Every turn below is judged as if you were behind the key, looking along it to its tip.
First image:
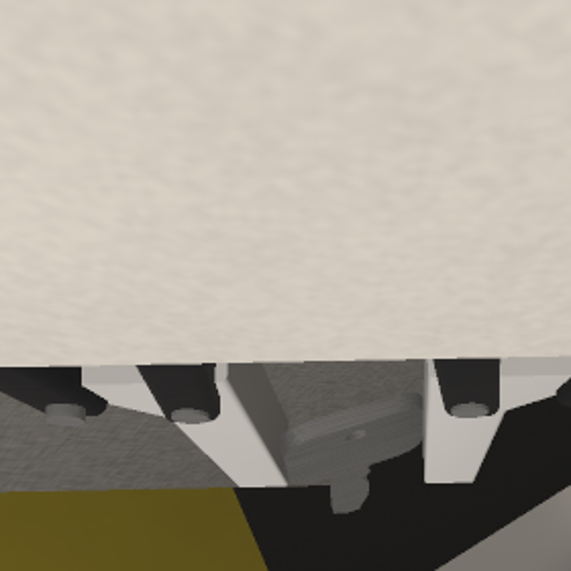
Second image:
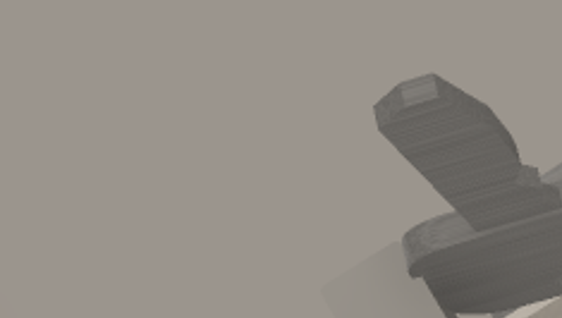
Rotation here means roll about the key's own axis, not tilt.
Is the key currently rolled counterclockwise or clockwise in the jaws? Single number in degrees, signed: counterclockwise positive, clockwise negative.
18

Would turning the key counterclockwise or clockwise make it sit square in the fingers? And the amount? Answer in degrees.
clockwise, 18 deg
